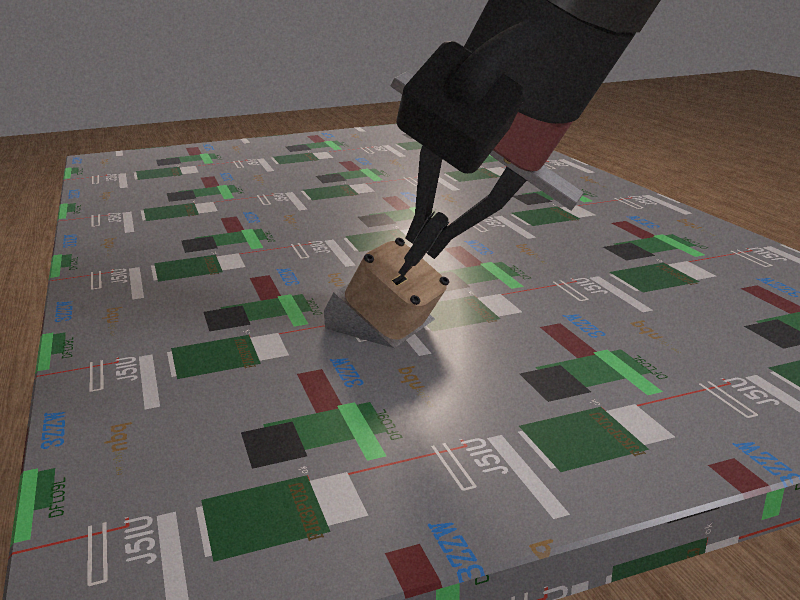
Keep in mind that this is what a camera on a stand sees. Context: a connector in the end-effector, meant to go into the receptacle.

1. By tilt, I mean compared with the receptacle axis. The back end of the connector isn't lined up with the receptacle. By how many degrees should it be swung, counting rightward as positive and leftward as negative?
-3°
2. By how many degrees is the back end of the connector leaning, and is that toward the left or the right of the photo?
3°, toward the right.
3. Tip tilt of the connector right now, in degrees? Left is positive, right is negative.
+3°
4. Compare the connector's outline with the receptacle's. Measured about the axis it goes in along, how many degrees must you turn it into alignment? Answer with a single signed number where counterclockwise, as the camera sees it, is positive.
-10 degrees
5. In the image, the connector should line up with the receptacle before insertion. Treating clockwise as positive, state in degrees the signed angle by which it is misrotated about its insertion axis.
-10°
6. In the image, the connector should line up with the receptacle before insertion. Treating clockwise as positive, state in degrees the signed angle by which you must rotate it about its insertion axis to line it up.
+10°
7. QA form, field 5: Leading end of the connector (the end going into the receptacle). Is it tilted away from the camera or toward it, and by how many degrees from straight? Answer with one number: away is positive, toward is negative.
3°
